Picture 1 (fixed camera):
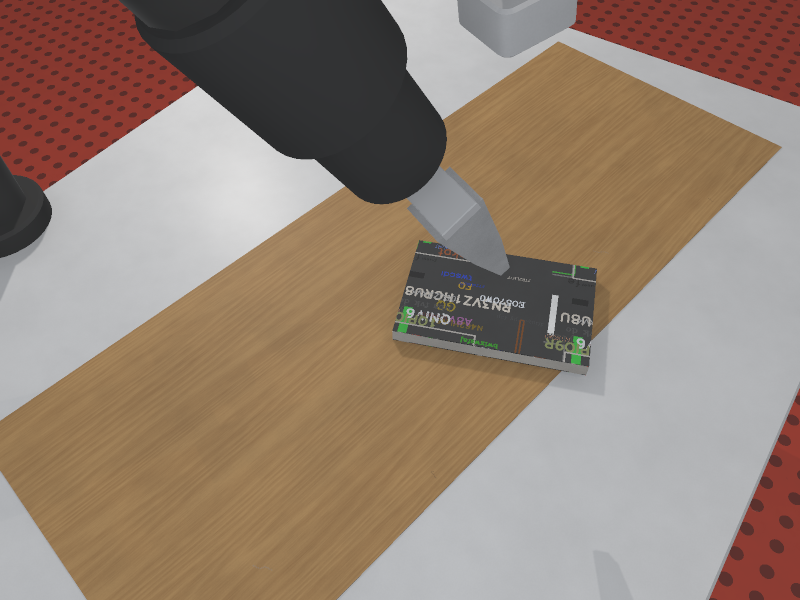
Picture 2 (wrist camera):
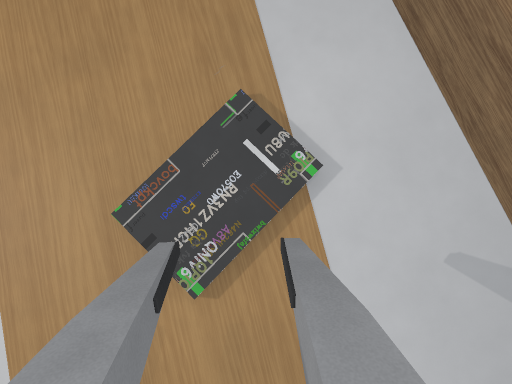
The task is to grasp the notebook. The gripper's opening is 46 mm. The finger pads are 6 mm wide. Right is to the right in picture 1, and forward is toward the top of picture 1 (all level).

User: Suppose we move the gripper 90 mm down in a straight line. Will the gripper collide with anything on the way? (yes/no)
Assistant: no
